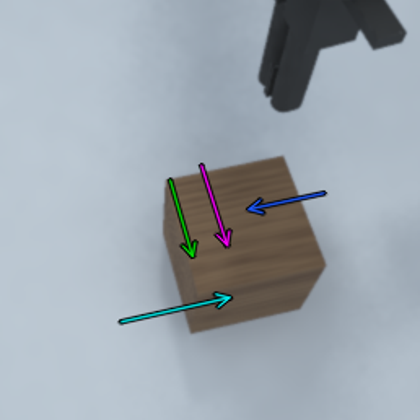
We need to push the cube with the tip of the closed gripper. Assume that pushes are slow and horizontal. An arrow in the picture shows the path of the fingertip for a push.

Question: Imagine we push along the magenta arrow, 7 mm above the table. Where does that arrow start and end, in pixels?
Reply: From [201, 165] to [227, 245]

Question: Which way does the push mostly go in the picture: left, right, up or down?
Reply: down

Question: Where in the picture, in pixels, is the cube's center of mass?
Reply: [235, 247]

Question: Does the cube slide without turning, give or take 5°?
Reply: Yes.
